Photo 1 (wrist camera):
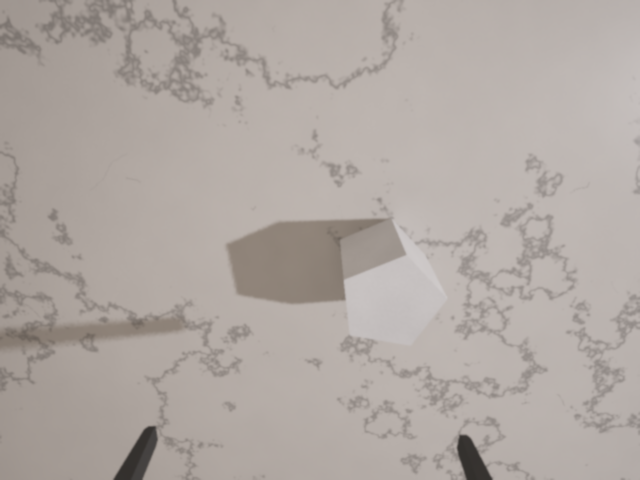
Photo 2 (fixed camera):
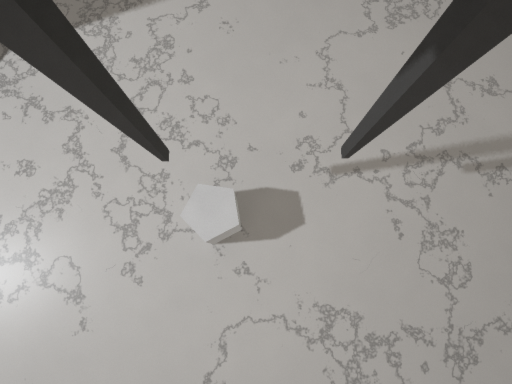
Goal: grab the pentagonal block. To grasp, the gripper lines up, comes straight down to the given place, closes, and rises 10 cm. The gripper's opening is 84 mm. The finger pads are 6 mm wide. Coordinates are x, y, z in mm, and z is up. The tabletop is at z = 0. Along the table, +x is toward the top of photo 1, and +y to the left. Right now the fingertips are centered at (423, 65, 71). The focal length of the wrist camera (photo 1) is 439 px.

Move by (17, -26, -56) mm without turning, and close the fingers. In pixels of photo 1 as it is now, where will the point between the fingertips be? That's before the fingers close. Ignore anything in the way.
(379, 284)

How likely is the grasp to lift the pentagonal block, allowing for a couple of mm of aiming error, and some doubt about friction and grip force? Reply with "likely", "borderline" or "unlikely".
likely
